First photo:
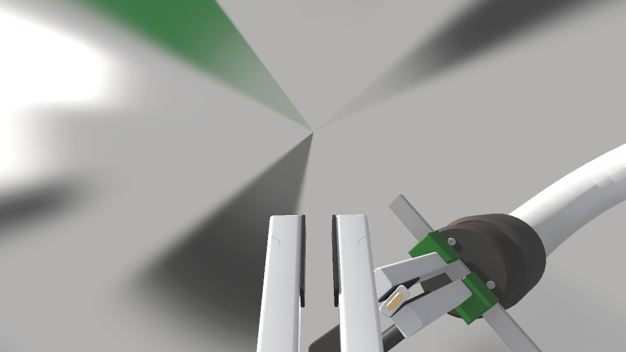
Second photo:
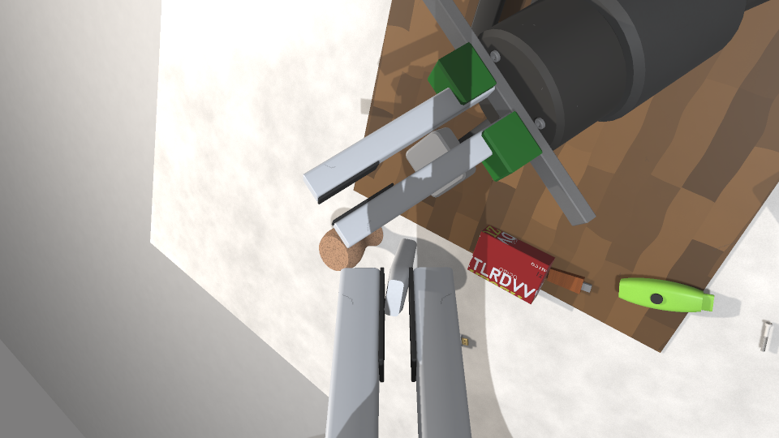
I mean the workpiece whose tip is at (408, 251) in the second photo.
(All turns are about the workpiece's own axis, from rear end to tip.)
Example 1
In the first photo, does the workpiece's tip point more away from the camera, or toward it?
toward
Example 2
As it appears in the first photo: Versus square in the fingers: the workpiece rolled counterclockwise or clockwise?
counterclockwise
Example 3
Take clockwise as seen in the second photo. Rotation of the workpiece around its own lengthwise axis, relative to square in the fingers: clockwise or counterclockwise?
clockwise
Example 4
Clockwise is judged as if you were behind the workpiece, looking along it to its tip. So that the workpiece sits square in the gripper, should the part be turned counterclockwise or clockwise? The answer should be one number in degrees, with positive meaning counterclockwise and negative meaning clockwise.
9.5
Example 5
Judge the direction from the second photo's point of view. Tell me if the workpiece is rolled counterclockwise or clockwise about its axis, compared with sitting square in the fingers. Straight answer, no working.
clockwise
